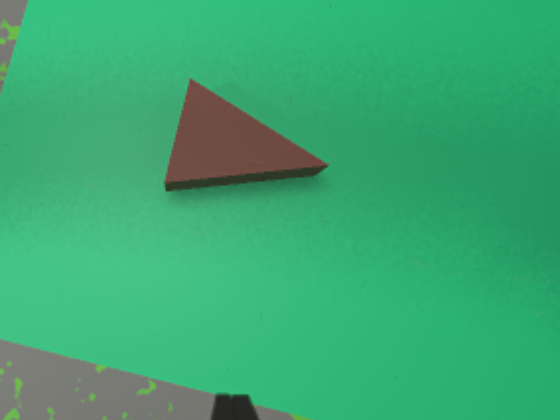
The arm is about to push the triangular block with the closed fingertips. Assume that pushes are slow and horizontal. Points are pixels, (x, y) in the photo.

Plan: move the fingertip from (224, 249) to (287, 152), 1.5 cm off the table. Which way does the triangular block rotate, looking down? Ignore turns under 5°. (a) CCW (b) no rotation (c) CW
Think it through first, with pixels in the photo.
In the photo, it goes mostly up.
The center of mass is at (225, 148).
The push's line passes right of the center of mass.
Pushing up, right of the center of mass, turns it counterclockwise.
Answer: a
